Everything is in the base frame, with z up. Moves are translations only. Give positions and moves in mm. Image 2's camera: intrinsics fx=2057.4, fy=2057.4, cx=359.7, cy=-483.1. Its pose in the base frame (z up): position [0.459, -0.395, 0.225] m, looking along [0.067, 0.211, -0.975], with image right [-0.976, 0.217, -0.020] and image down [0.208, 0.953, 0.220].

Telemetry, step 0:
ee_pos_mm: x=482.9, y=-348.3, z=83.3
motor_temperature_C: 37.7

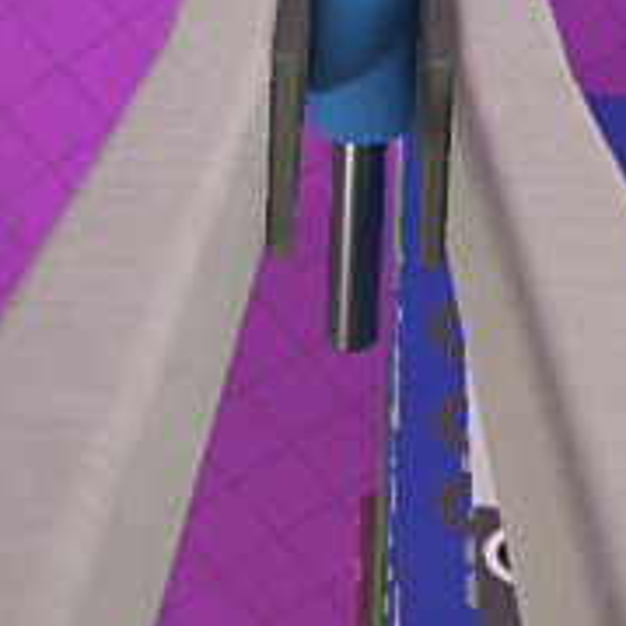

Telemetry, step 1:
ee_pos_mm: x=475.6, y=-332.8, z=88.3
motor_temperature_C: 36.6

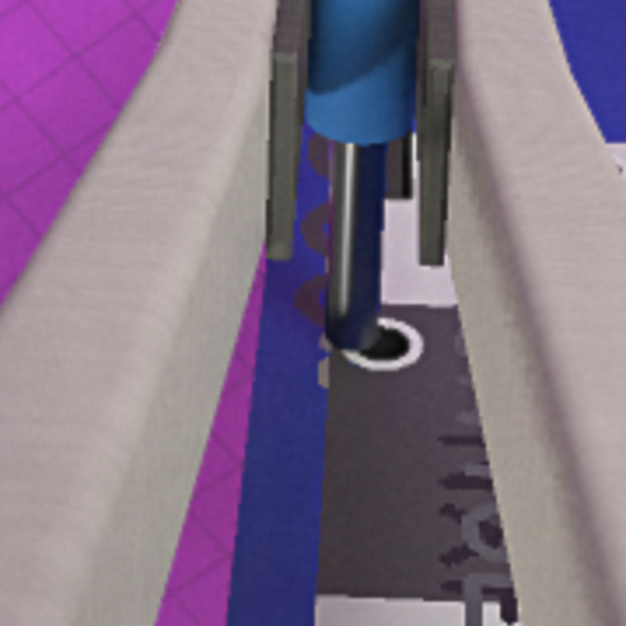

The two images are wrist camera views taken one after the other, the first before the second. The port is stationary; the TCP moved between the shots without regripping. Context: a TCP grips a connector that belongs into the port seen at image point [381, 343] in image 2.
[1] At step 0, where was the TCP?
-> x=482.9, y=-348.3, z=83.3
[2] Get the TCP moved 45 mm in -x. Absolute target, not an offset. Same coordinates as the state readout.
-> x=430.6, y=-332.8, z=88.3
